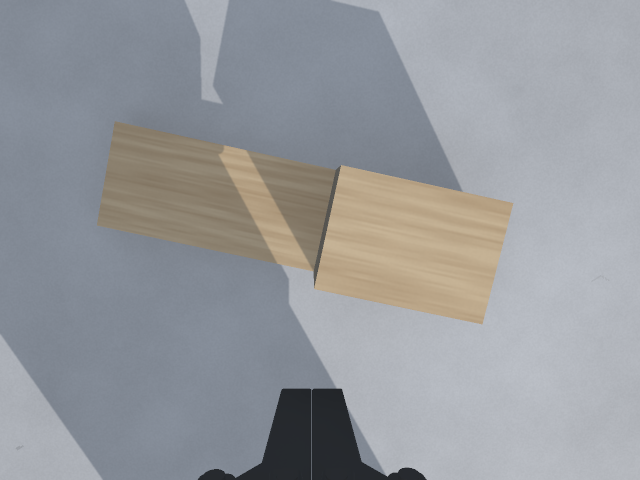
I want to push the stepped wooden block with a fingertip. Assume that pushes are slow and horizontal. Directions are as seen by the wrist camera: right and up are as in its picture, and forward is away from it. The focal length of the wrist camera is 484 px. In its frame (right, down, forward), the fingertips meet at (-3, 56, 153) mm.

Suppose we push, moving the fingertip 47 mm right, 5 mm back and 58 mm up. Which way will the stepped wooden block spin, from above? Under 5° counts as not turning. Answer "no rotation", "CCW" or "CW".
CCW
